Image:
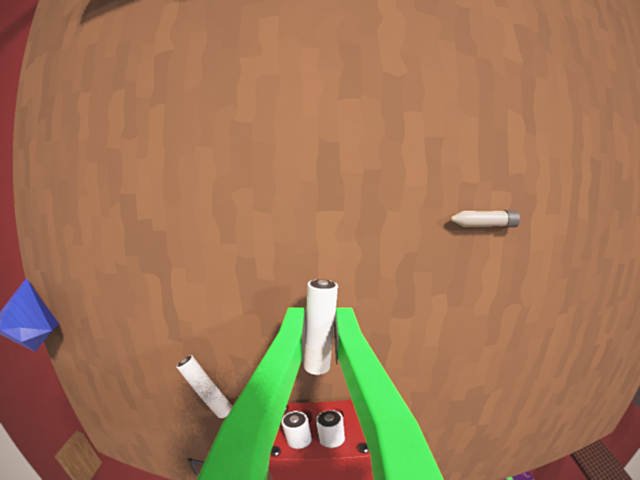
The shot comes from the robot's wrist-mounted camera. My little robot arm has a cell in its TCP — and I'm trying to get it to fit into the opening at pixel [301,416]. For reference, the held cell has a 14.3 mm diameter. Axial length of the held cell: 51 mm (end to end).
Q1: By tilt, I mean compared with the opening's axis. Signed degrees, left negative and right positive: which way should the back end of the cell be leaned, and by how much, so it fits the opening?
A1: -9°
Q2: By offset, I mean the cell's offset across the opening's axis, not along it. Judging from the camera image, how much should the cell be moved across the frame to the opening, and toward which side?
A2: 14.0 mm toward the left
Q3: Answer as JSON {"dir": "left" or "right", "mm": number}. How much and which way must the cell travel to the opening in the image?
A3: {"dir": "left", "mm": 14.0}
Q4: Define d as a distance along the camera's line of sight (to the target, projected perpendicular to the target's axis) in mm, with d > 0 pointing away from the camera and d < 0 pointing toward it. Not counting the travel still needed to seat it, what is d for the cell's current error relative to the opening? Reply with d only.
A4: -4.7
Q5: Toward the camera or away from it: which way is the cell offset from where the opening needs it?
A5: Toward
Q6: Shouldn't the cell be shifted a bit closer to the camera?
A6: No
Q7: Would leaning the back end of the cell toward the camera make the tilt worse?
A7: Yes
